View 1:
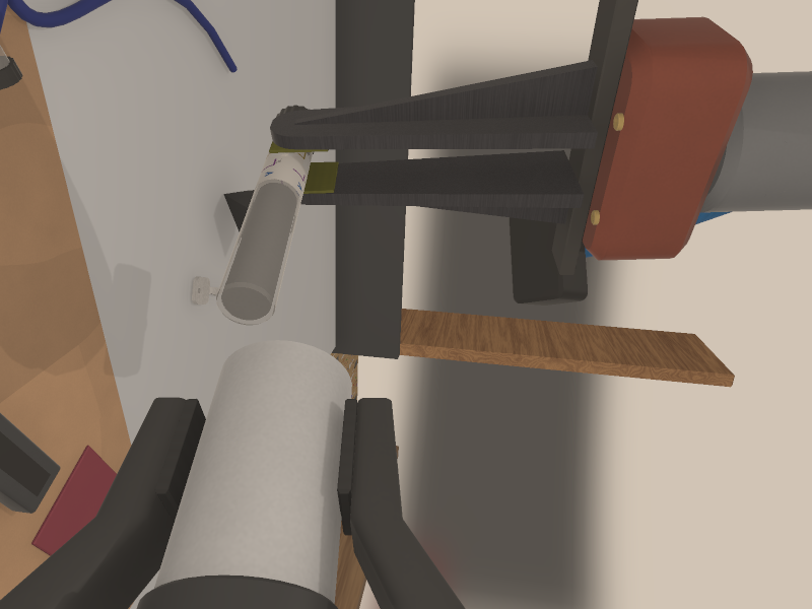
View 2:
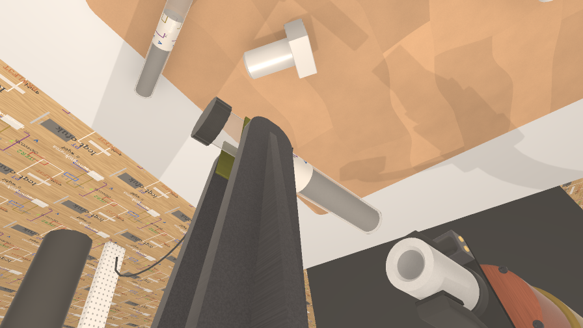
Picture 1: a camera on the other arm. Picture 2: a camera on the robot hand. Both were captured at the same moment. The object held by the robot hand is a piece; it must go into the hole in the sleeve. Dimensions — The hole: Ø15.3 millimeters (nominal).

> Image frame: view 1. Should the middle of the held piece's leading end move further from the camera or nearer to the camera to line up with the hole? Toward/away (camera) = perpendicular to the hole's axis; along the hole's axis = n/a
nearer
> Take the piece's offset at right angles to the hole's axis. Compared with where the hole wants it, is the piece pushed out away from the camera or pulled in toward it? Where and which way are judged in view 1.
Pushed out
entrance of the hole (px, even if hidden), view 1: (287, 384)
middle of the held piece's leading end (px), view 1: (245, 306)
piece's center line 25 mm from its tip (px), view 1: (263, 245)
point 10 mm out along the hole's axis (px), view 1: (293, 349)
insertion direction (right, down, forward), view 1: [0.01, 0.68, -0.73]
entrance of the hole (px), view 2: (408, 263)
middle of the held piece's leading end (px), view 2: (371, 221)
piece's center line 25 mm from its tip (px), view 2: (337, 200)
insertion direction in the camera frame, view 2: [0.76, 0.49, 0.43]
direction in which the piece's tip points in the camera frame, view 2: [0.76, 0.49, 0.43]
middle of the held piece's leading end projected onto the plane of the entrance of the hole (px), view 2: (400, 240)
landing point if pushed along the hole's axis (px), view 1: (221, 386)
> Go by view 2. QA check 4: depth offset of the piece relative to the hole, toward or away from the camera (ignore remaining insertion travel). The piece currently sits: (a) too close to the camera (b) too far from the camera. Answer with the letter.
b
